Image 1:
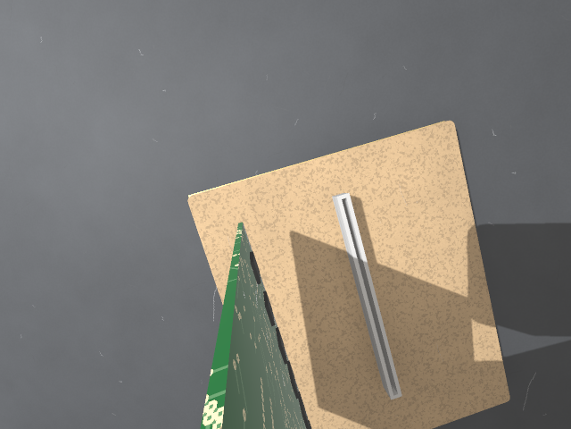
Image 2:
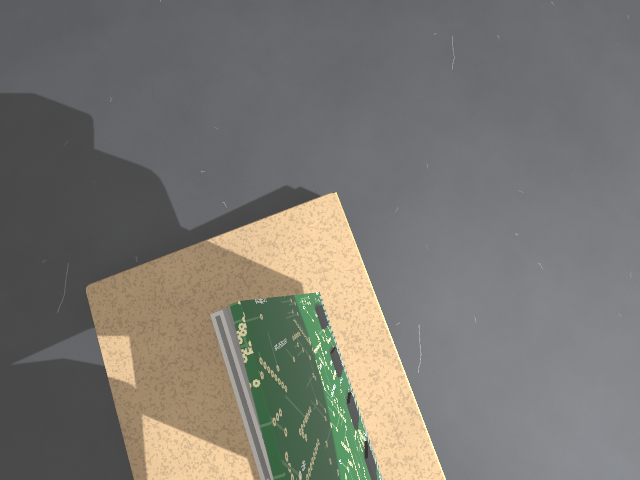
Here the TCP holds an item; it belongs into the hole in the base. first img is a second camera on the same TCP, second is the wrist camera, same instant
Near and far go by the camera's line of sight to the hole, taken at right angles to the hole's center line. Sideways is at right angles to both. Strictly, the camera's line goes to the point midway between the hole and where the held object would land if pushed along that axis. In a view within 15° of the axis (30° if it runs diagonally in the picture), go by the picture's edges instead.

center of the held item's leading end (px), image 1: (276, 330)
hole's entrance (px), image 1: (371, 301)
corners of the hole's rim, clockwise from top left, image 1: (342, 203), (347, 202), (397, 390), (392, 392)
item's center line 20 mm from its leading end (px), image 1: (284, 376)
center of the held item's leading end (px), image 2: (360, 418)
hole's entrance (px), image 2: (253, 431)
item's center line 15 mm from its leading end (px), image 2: (359, 444)
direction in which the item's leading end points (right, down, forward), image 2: [0.17, 0.18, 0.97]
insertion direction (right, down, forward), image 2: [0.08, 0.08, 0.99]
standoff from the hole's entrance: 0.0056 m
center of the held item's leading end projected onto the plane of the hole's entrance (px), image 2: (358, 409)
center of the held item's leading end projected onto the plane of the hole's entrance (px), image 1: (276, 322)
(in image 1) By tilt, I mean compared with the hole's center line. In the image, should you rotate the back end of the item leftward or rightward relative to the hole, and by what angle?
Leftward, 2°
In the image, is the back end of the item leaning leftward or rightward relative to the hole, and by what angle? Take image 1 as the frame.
Rightward, 2°
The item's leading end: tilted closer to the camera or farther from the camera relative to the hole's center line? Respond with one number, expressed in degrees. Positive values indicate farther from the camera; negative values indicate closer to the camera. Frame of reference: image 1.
-7
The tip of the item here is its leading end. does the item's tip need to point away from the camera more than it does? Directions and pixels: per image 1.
yes
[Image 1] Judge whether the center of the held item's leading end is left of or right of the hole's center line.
left
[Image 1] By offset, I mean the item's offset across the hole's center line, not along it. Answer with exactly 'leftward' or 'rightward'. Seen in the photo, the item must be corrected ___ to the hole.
rightward
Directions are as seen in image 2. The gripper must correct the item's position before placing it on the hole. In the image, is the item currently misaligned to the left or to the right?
To the right
